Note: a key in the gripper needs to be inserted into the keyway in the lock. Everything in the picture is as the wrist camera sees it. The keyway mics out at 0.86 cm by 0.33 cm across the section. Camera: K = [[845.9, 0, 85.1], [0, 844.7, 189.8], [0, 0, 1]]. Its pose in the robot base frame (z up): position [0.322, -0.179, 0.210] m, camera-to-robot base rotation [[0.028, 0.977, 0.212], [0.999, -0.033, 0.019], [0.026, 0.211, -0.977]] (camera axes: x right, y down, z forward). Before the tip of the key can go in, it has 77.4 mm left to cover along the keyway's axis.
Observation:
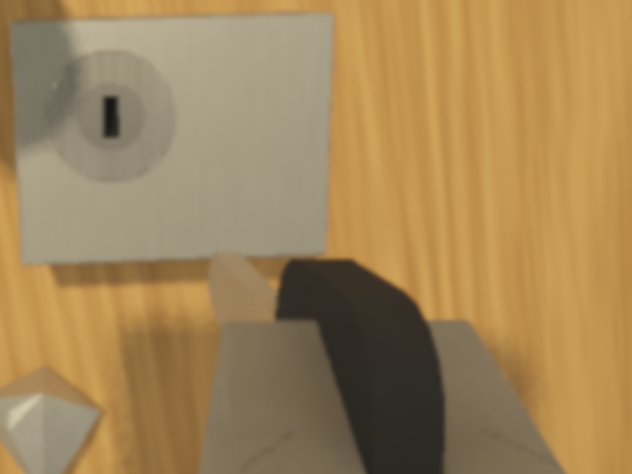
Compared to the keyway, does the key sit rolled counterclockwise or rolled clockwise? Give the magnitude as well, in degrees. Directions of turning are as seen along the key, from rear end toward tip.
clockwise, 2 degrees
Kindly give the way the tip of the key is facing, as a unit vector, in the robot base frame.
[0.09, 0.00, -1.00]
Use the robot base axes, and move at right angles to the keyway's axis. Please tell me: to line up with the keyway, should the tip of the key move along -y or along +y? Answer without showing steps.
-y
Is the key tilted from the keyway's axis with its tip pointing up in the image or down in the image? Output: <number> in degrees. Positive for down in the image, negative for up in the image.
5
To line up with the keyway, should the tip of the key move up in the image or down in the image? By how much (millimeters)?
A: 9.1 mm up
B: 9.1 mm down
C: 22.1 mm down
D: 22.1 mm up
A
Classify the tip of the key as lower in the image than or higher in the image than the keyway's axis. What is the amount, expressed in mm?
lower, 9.1 mm
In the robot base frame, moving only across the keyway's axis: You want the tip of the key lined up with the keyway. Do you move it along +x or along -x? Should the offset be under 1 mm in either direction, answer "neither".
-x
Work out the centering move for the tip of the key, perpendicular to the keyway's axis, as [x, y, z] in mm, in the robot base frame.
[-9.3, -8.1, 0.0]
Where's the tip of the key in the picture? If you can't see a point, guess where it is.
(220, 280)
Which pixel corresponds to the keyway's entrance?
(111, 116)
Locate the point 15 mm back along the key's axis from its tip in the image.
(247, 315)
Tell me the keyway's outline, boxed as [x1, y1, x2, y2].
[102, 95, 119, 138]
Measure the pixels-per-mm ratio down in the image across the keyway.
4.9
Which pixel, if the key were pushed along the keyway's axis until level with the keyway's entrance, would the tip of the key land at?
(151, 161)
